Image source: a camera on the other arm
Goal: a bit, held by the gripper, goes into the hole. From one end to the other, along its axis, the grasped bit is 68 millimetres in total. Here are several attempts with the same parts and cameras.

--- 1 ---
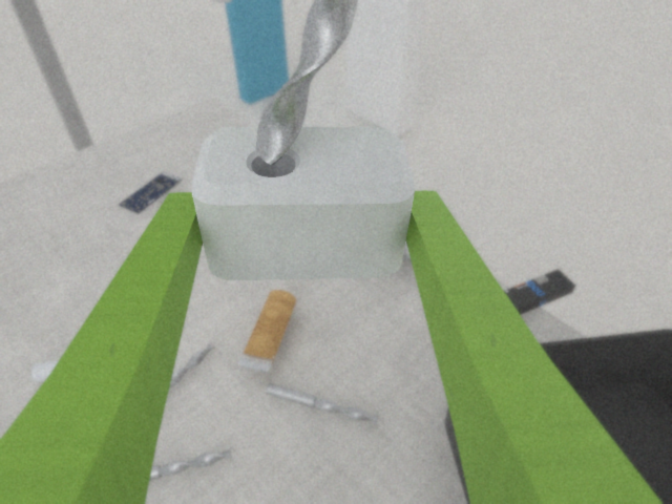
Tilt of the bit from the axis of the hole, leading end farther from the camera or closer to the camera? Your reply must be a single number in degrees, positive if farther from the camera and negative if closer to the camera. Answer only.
-17
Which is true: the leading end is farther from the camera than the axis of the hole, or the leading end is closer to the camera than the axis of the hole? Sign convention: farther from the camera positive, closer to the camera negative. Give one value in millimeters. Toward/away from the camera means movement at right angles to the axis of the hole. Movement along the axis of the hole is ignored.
0.0

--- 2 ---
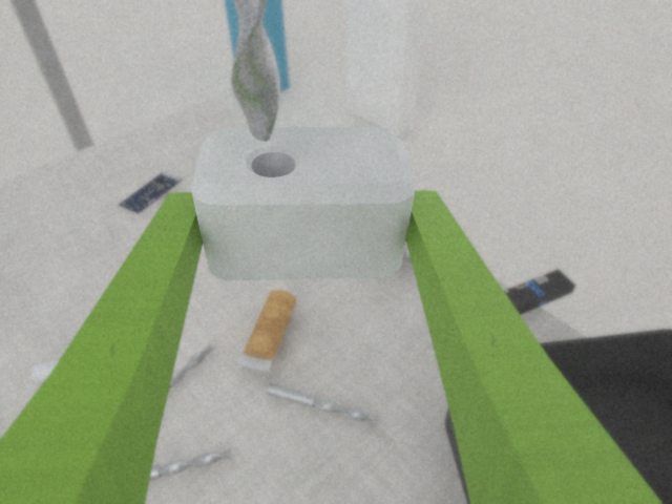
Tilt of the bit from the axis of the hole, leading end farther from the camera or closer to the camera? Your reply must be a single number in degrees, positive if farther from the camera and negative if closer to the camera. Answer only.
0
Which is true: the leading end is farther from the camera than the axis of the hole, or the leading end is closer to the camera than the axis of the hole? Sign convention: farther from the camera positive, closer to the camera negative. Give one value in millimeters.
-4.6

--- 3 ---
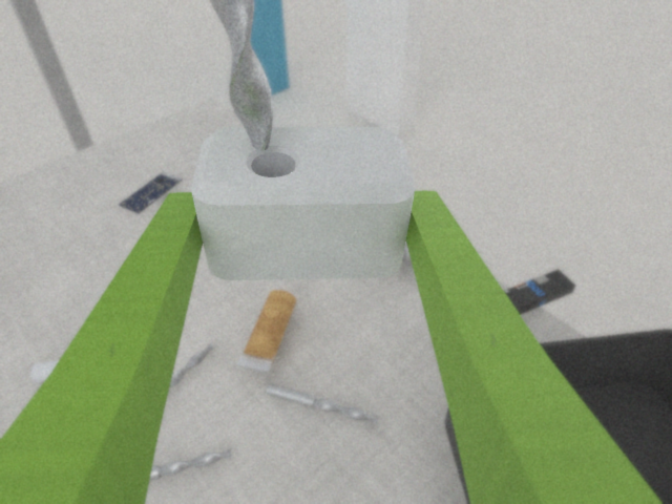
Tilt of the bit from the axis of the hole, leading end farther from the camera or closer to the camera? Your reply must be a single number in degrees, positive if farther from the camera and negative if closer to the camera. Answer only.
-5
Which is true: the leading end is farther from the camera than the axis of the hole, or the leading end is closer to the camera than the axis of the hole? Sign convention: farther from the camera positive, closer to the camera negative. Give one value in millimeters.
3.6

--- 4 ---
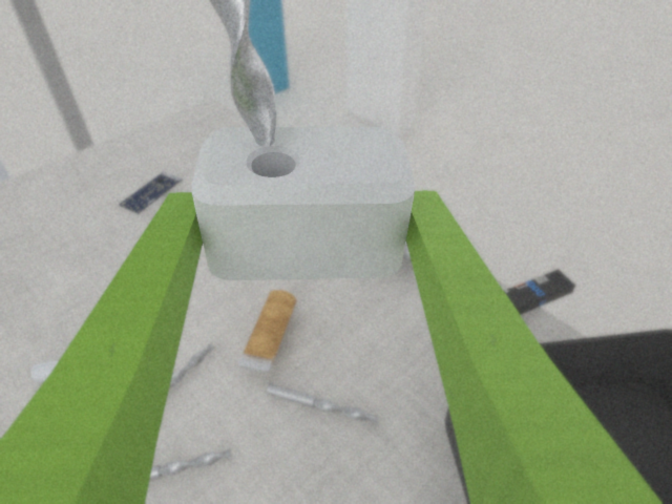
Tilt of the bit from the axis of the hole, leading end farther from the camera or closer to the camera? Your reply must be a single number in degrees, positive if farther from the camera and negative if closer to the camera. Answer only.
-15
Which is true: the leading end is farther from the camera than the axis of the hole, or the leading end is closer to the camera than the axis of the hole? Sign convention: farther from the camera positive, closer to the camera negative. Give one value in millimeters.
2.1

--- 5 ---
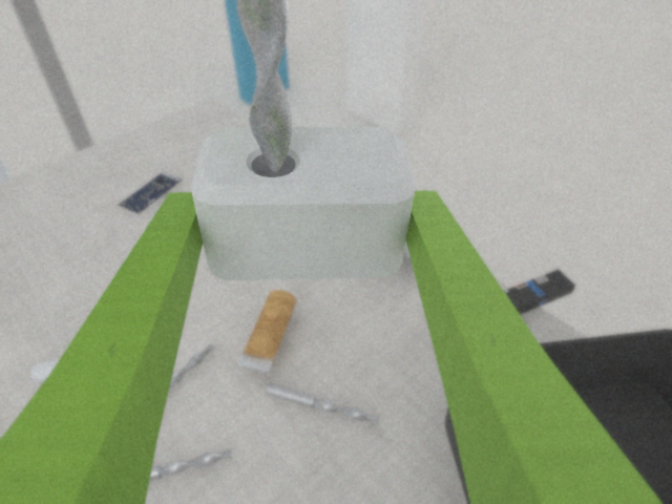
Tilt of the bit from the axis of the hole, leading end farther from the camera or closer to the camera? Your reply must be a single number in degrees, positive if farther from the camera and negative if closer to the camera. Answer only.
0
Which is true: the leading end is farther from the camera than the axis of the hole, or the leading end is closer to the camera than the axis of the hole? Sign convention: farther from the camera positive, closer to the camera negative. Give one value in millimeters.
0.0

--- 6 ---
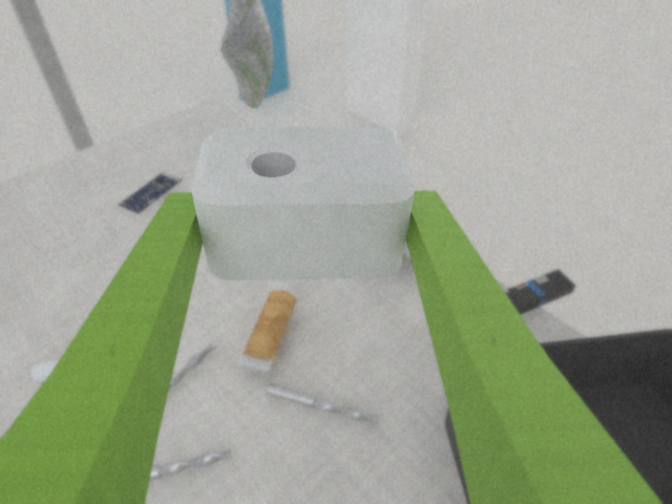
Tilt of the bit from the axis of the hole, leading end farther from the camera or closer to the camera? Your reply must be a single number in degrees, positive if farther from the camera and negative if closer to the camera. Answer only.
22
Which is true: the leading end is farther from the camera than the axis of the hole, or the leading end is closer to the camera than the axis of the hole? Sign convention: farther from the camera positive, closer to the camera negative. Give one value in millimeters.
-3.3

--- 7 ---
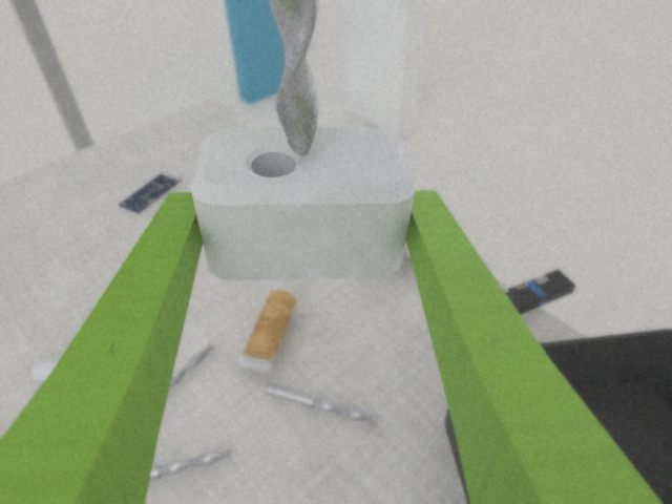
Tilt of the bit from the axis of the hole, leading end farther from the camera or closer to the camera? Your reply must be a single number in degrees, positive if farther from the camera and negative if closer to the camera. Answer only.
0
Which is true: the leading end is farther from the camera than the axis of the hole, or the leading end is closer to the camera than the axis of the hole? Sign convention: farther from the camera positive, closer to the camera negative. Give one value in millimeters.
1.3

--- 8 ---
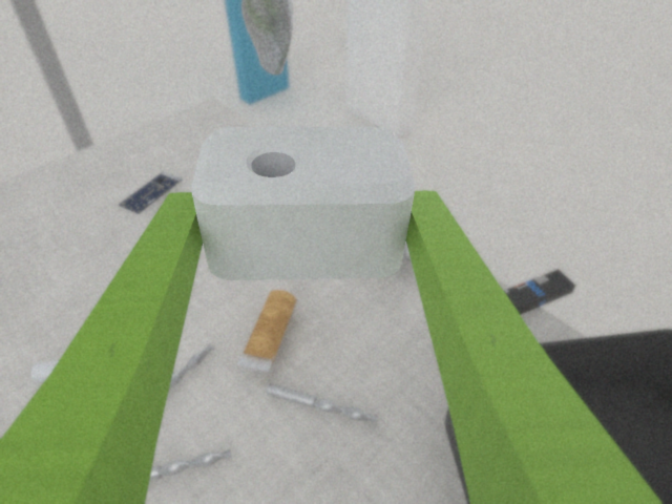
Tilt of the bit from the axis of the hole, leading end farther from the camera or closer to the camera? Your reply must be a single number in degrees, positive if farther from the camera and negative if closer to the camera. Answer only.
3
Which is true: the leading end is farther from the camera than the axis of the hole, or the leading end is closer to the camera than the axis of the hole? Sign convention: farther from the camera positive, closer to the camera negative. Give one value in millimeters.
-1.2
